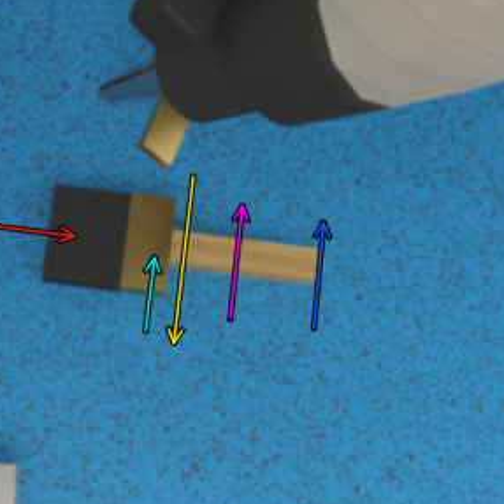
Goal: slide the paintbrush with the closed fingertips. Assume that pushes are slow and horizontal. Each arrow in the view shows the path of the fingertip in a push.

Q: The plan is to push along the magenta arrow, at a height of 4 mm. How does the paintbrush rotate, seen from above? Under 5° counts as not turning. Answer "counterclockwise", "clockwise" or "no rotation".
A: counterclockwise
